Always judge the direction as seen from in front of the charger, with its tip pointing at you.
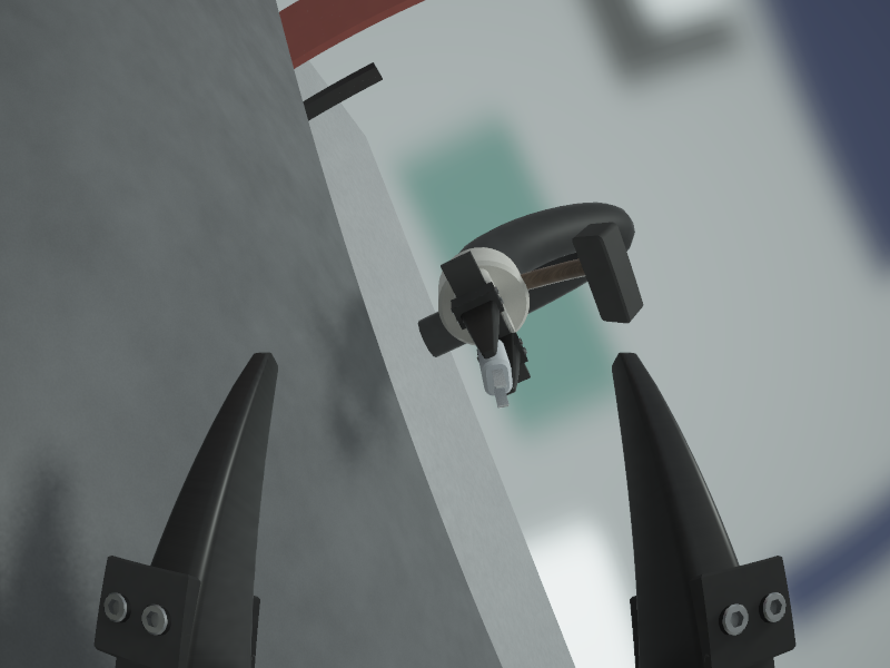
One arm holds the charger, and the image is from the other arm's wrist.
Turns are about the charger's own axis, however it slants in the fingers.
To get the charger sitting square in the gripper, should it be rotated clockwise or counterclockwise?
Counterclockwise
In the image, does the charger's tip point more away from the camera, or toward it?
Toward
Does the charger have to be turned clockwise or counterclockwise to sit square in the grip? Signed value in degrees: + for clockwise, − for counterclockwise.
-17
